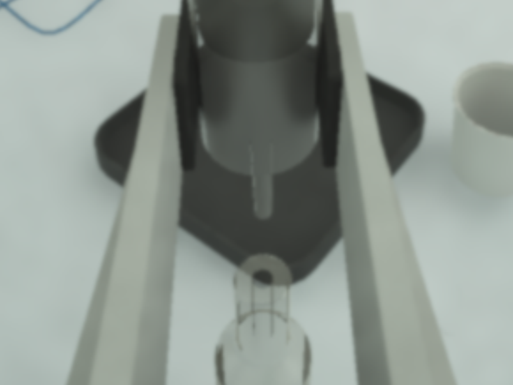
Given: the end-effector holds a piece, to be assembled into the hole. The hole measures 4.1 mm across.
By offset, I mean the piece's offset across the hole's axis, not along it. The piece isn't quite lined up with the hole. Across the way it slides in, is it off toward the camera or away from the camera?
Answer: away

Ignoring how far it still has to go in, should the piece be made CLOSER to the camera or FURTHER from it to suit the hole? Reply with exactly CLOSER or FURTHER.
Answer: CLOSER
